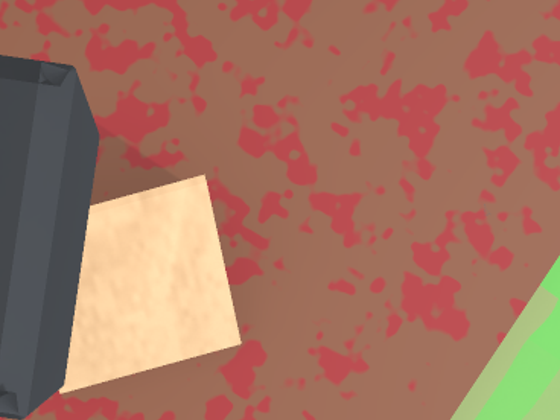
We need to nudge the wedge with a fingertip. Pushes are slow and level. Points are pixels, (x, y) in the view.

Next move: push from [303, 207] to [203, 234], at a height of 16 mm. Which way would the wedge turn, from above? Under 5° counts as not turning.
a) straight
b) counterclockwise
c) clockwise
a
